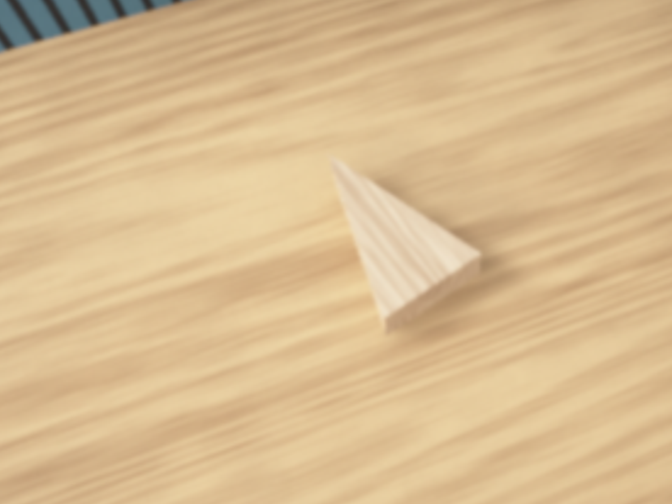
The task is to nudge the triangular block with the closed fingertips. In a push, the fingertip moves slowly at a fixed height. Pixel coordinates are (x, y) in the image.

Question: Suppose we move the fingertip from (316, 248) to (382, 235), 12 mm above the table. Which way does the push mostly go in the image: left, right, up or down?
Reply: right

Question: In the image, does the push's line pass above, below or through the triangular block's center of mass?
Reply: Above it

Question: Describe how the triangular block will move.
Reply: It slides, and turns clockwise by about 15° (seen from above).
